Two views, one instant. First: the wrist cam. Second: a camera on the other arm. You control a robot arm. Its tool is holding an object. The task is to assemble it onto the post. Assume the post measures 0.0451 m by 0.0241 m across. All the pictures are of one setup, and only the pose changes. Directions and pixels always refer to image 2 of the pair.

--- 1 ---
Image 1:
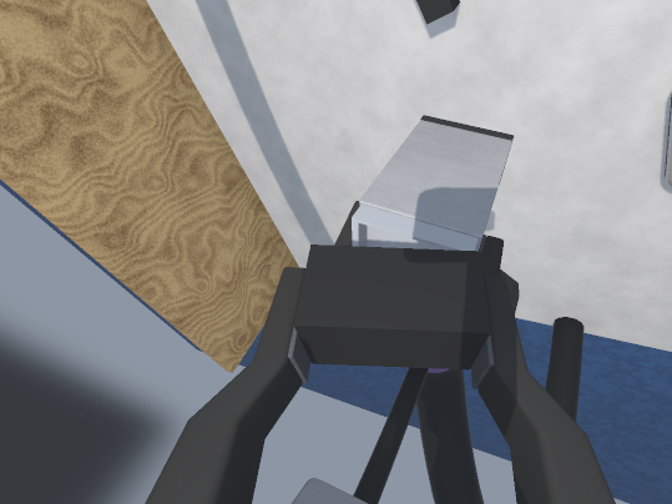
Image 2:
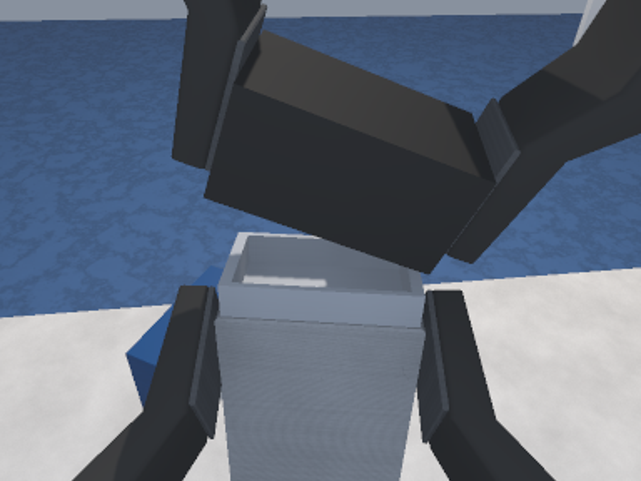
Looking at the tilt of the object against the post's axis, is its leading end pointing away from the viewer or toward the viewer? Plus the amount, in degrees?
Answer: away, 10.5°
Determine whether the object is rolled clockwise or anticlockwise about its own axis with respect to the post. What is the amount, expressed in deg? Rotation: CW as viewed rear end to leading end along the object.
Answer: 0.0°

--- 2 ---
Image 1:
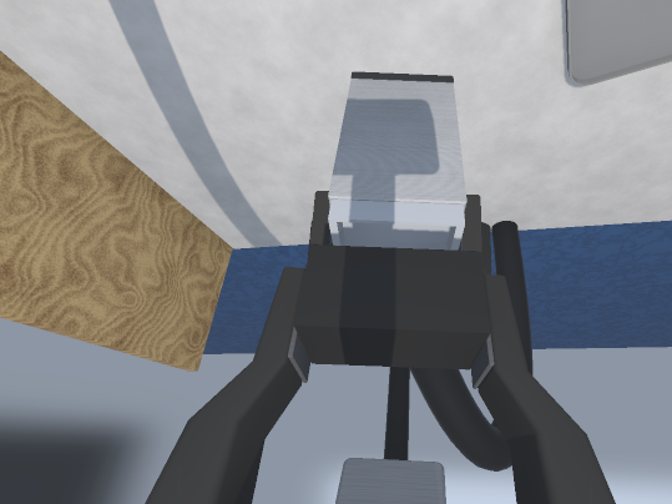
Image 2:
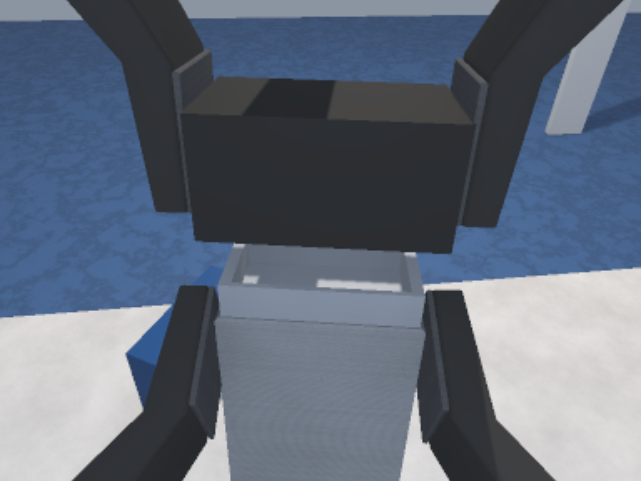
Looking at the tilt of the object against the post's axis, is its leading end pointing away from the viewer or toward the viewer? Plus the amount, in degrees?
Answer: 0.0°
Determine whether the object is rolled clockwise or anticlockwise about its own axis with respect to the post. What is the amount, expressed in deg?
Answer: 0.0°

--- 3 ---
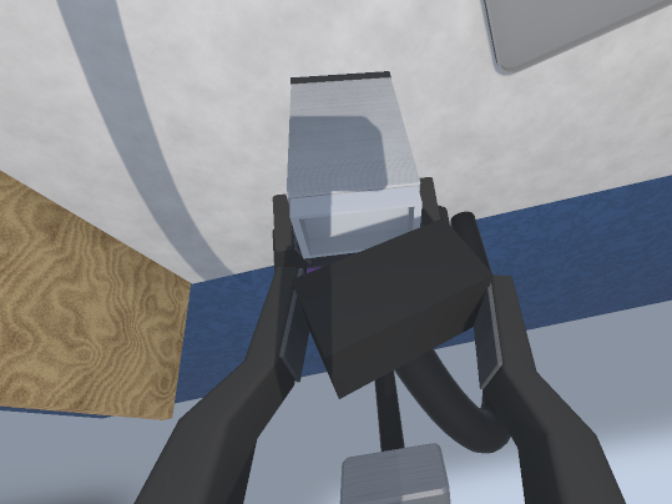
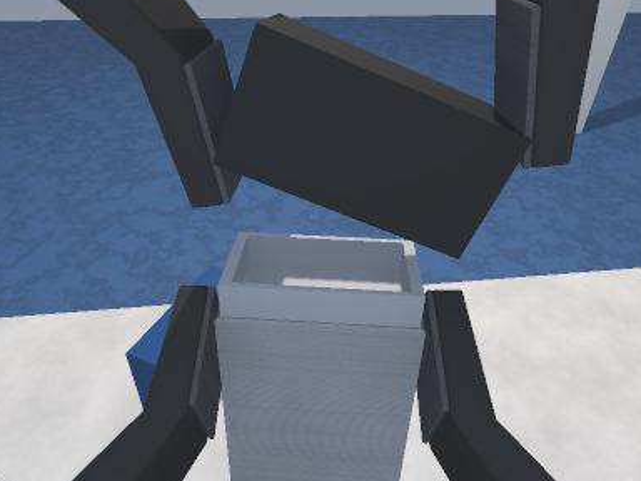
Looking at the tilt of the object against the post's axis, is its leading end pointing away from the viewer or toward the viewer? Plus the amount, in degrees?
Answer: toward, 2.6°
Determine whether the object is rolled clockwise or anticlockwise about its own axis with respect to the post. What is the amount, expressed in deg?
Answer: clockwise, 0.8°

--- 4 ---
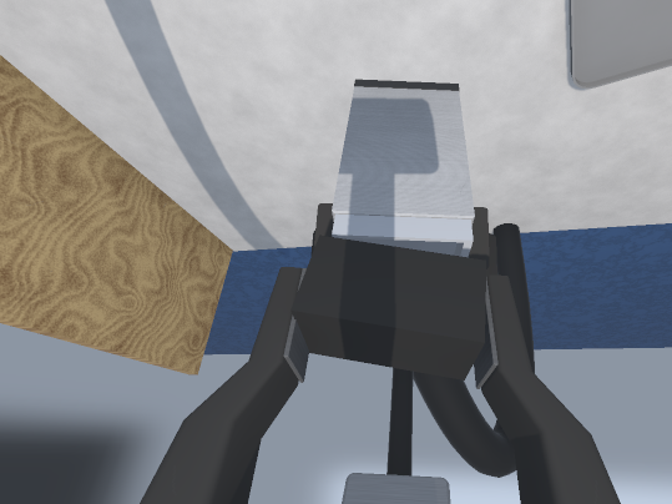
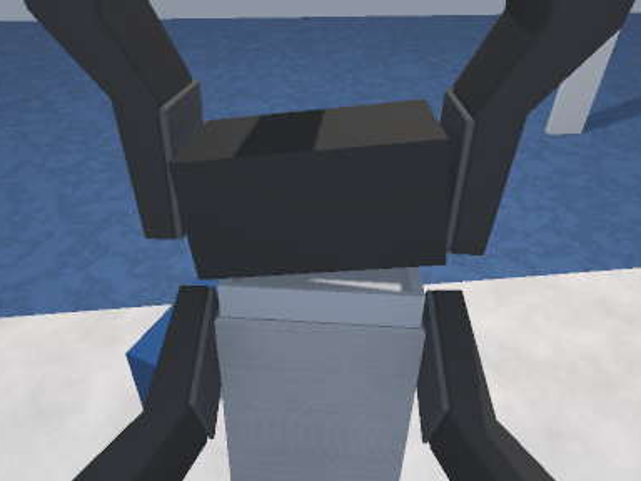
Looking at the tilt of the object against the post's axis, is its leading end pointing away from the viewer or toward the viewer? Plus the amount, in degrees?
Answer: toward, 1.6°
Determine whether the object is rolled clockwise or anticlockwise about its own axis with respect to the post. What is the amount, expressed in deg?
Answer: 0.0°

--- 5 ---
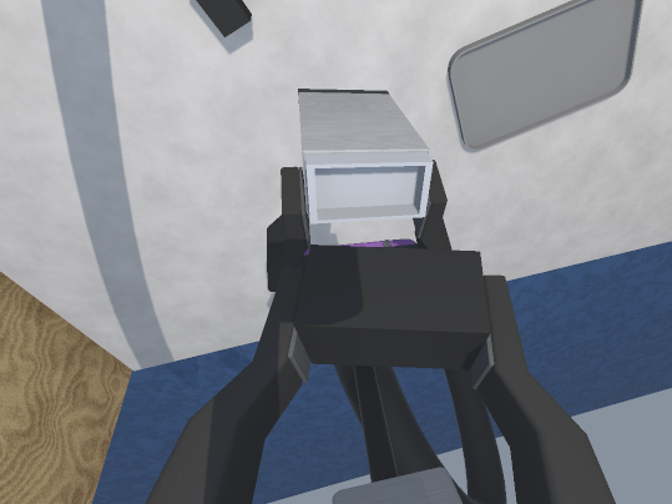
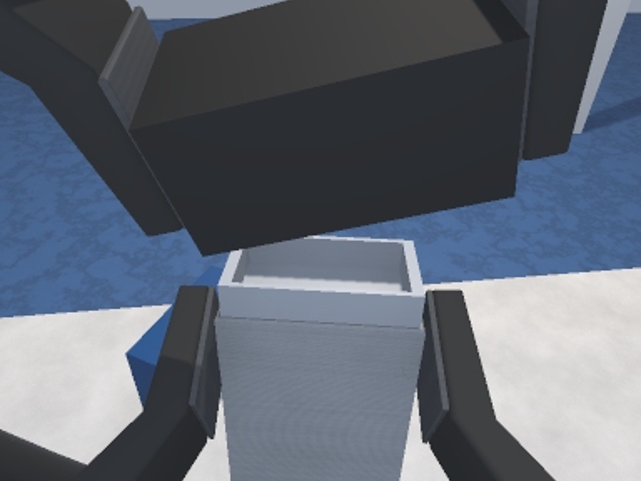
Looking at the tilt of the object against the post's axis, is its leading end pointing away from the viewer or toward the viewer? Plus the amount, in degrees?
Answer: away, 17.5°
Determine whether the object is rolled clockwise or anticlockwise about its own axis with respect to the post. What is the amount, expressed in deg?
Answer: anticlockwise, 4.7°
